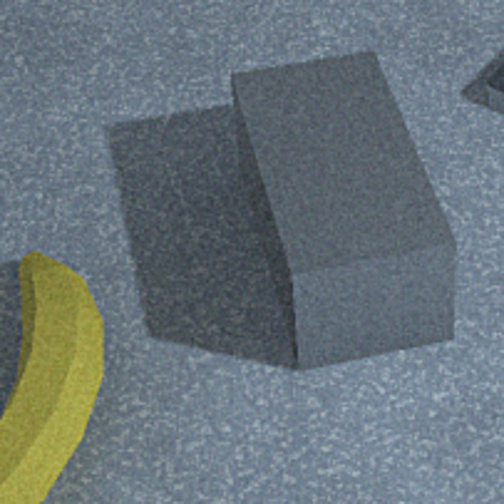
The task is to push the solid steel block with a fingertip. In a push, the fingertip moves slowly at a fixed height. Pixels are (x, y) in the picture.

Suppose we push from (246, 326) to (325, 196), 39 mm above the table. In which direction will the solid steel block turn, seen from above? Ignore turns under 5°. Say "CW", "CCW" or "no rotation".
CCW
